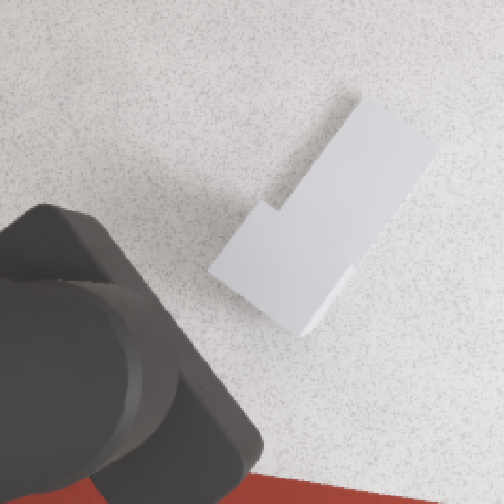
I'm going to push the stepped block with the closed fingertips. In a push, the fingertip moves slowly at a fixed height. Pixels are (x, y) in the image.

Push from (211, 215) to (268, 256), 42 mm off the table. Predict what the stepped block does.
It slides, and turns counterclockwise by about 20° (seen from above).
